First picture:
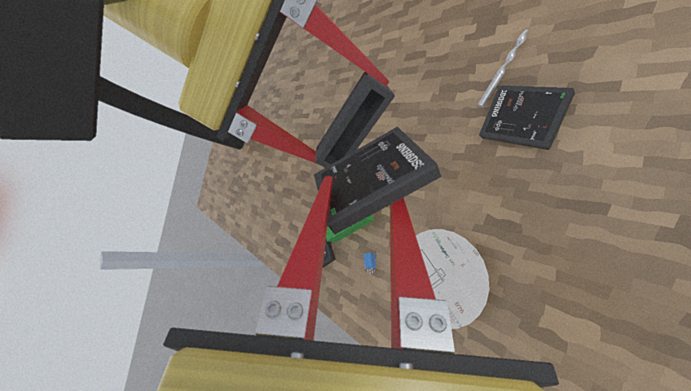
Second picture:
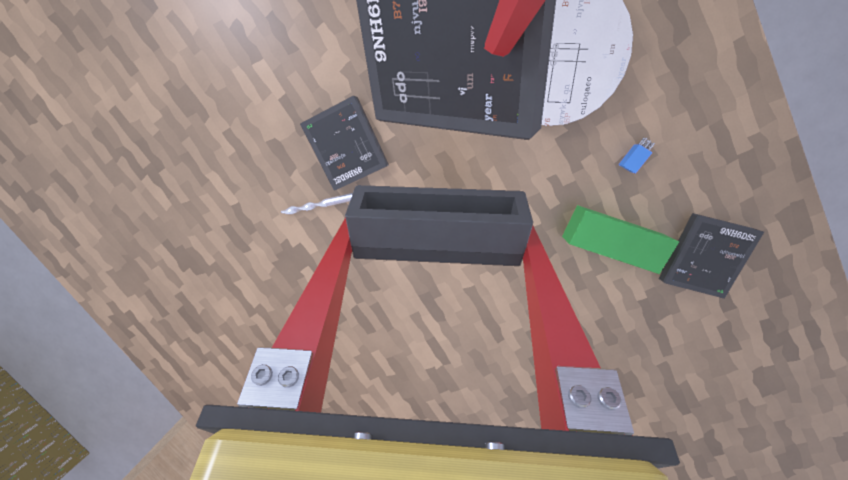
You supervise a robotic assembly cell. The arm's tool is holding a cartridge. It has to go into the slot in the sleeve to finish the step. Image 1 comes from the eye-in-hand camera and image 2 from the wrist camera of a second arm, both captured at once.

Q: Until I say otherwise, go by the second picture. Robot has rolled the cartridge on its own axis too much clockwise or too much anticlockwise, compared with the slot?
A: clockwise
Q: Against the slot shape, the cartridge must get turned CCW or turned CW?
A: CCW
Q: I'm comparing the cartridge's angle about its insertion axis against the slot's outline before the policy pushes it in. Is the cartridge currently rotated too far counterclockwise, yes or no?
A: No.
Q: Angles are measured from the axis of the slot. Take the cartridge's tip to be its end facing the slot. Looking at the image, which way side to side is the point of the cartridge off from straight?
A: Right
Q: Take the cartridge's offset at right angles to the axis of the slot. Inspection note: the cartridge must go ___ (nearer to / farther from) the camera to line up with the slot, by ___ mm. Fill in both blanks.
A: Nearer to, 1.8 mm
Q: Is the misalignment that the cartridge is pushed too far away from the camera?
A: Yes
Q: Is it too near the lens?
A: No
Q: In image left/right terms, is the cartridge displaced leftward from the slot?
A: No
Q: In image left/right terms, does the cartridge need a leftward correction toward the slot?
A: Yes
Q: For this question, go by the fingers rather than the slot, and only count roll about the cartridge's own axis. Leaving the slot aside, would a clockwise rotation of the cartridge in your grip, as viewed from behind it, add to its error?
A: No
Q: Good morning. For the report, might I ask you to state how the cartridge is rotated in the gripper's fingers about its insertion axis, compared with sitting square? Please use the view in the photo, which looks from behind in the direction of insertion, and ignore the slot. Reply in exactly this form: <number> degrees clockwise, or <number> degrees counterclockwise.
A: 28.0 degrees counterclockwise
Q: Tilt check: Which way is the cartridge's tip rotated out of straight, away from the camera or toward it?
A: The tip is rotated 6.6° toward the camera.
